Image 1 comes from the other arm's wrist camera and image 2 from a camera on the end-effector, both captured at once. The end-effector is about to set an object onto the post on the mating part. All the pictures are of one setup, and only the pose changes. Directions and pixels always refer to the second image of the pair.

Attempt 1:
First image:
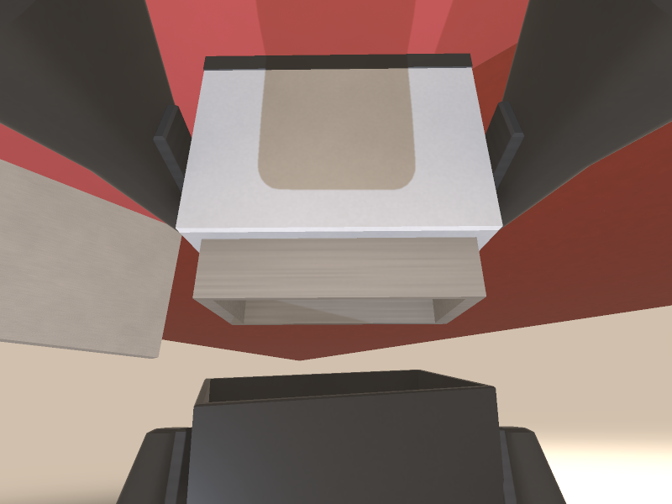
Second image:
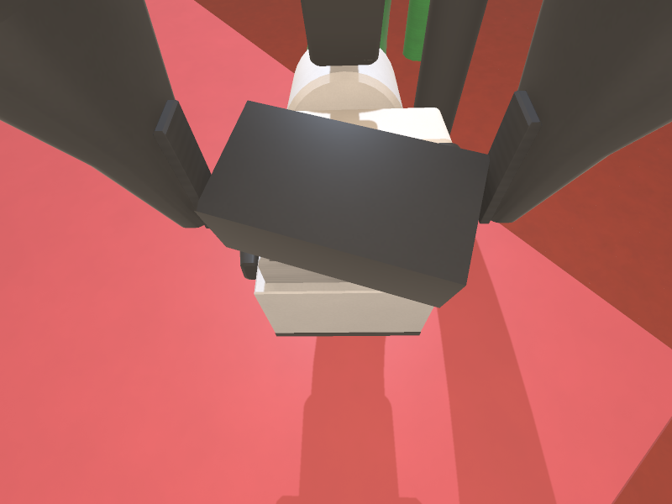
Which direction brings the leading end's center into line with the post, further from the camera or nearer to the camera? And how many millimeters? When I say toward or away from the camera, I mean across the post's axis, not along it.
8.1 mm further
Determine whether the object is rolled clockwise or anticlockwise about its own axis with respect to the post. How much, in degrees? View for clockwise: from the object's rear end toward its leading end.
17 degrees clockwise

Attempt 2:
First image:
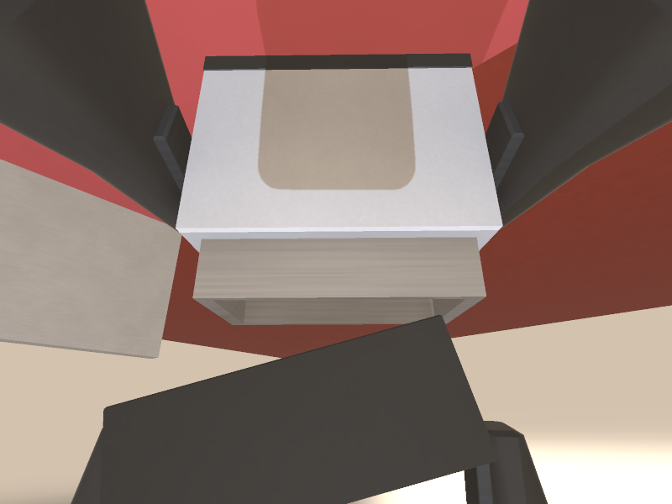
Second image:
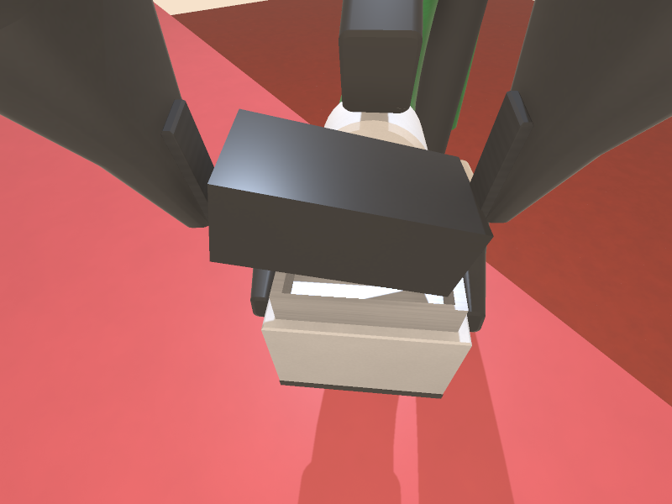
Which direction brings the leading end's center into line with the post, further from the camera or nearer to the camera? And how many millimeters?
0.1 mm nearer
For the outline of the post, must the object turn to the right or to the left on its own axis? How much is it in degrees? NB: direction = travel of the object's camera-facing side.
5 degrees left

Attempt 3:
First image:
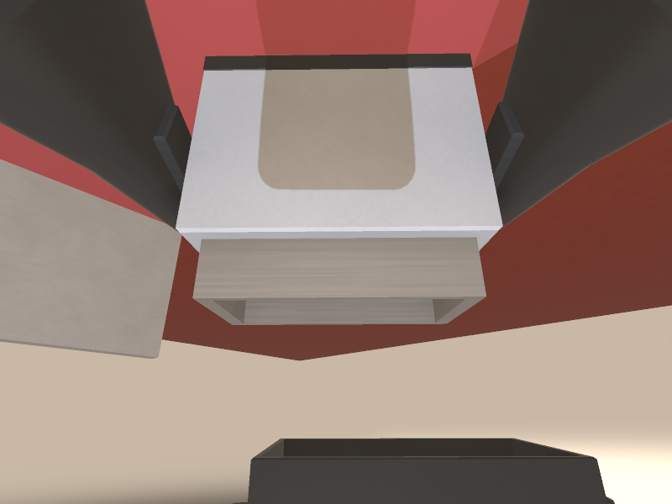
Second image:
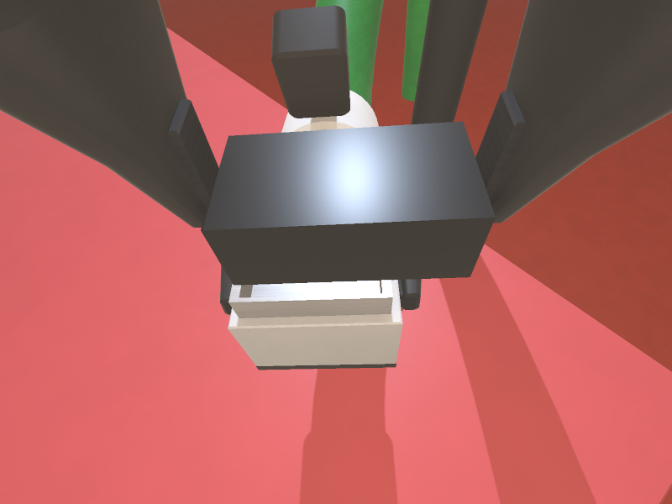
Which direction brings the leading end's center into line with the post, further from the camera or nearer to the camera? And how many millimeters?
9.4 mm further
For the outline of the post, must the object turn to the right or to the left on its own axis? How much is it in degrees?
0 degrees

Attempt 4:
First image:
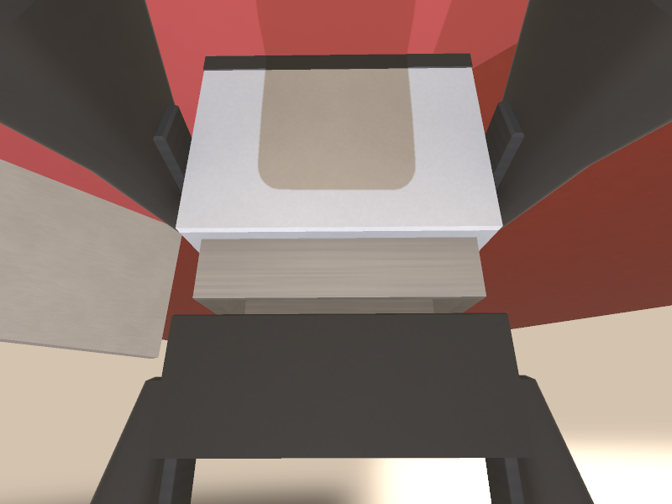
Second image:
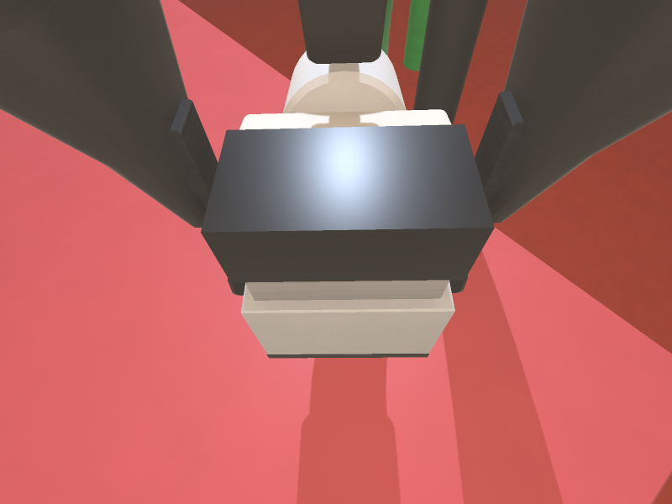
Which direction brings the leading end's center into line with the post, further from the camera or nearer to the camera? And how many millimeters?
0.0 mm
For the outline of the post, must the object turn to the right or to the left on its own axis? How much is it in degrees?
0 degrees
